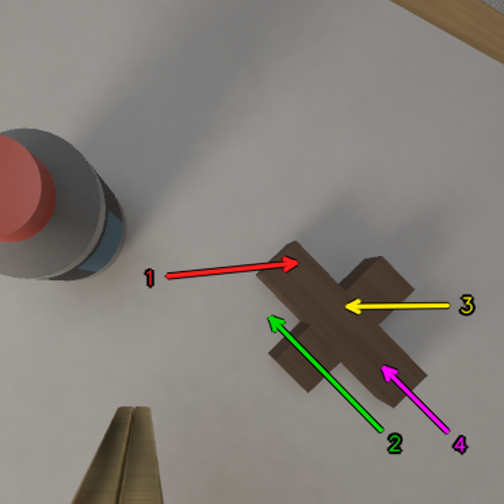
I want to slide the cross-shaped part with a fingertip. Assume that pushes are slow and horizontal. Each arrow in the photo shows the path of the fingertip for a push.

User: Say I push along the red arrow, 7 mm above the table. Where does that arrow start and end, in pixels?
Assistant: From (167, 276) to (295, 263)

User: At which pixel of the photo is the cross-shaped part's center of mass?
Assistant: (337, 323)

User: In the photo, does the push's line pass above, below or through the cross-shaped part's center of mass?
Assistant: Above it

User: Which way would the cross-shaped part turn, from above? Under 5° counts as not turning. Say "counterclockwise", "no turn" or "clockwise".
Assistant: clockwise
